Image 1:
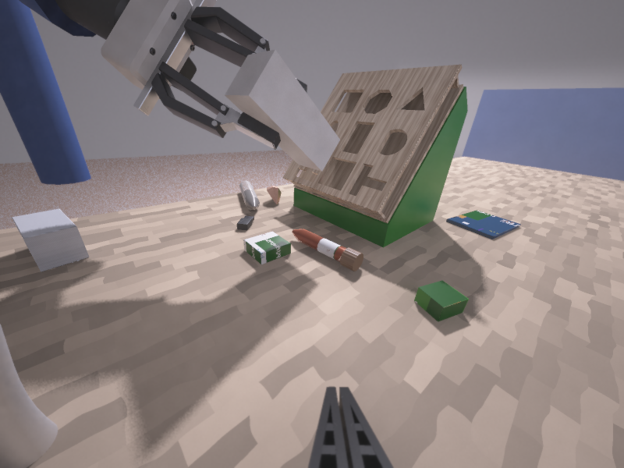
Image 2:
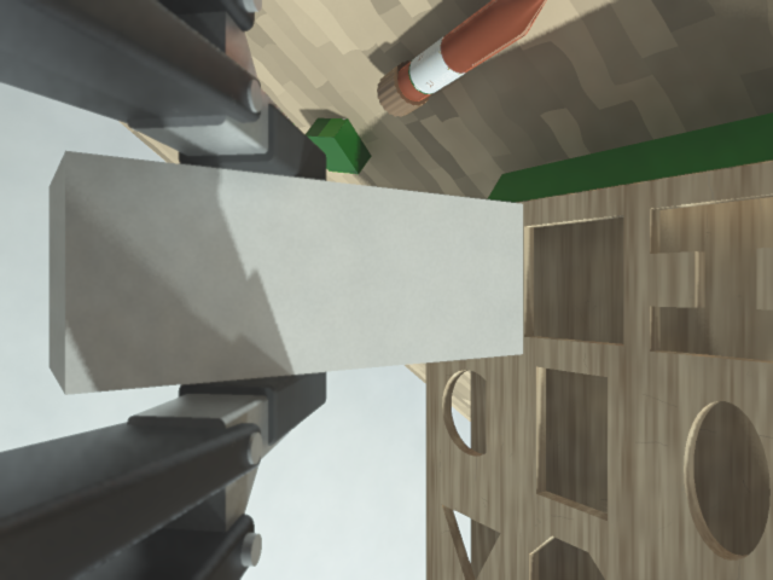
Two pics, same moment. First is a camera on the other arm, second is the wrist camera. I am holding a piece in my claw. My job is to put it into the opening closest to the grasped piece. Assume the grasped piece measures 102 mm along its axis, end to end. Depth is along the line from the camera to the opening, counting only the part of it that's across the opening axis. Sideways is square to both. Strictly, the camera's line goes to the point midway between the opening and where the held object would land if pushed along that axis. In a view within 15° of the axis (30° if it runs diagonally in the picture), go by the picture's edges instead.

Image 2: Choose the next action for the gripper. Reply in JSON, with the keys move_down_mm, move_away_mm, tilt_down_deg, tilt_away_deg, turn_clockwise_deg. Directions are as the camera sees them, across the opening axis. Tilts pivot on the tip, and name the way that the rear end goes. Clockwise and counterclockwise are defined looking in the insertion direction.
{"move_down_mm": 0.0, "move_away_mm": 0.0, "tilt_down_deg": 0, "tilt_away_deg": 0, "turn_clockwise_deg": 0}
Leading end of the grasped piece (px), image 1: (318, 152)
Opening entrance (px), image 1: (336, 173)
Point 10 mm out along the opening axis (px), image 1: (332, 168)
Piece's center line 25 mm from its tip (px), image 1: (305, 138)
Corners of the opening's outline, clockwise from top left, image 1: (332, 156), (356, 162), (340, 190), (317, 183)
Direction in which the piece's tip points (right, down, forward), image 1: [0.54, 0.33, 0.77]
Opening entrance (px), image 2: (569, 281)
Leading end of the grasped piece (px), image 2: (471, 279)
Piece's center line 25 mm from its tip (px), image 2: (399, 279)
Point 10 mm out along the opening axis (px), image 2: (548, 280)
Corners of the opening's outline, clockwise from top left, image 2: (524, 226), (623, 214), (623, 346), (524, 336)
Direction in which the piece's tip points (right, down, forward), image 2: [0.83, 0.00, 0.55]
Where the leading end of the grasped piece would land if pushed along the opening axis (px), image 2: (569, 281)
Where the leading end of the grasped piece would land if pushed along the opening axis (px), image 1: (336, 173)
